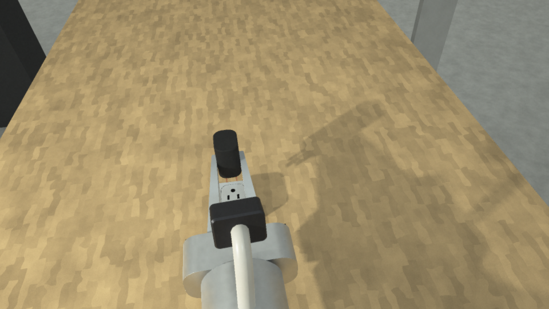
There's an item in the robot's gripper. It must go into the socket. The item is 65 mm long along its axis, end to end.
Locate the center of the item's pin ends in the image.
[231, 177]

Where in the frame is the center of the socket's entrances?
[233, 193]

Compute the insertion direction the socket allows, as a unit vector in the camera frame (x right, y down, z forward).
[0.04, 0.72, 0.70]

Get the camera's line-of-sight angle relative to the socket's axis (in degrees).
41°

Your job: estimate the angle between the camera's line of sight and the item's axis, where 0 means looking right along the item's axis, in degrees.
43°

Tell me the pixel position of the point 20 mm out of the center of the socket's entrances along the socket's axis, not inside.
[231, 183]

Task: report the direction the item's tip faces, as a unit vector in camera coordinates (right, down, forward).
[0.04, 0.72, 0.70]

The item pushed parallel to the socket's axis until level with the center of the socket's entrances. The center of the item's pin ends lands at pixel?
[232, 186]

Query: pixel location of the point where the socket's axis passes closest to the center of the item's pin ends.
[231, 184]

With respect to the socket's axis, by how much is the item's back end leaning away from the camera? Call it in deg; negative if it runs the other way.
0

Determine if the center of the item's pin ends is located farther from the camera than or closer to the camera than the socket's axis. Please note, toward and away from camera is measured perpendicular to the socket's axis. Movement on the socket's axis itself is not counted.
farther

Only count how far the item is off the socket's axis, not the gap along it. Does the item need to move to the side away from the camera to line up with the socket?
No
